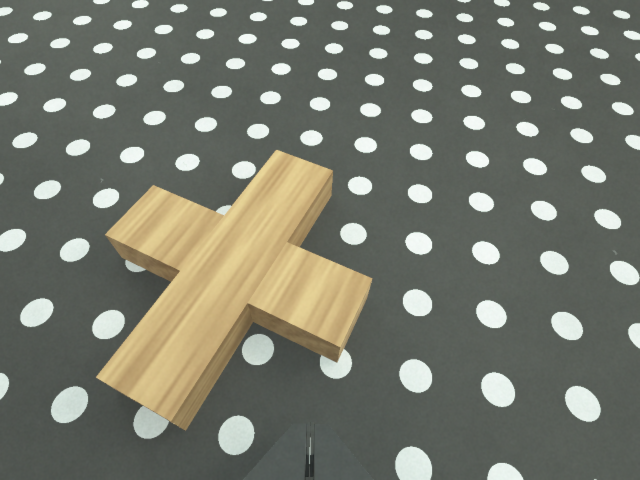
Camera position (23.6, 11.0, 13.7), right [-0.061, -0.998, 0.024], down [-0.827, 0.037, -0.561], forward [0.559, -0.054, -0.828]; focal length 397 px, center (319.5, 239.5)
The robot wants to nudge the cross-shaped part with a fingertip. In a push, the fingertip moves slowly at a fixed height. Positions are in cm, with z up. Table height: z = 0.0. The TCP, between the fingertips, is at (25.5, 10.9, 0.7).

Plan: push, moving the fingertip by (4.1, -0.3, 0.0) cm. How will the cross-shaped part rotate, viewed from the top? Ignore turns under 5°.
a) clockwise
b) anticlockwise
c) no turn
b
